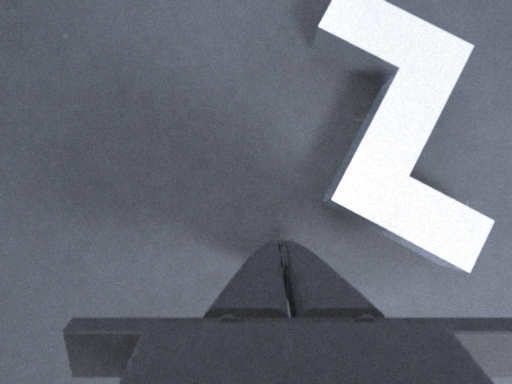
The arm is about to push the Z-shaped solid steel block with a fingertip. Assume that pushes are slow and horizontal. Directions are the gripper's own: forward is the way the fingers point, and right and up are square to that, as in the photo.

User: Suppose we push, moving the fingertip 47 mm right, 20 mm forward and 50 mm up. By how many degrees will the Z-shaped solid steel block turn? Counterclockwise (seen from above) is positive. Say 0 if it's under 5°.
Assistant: 0

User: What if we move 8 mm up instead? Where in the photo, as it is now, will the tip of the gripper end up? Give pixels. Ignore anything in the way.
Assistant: (281, 239)

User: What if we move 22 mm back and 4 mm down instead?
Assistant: (285, 298)
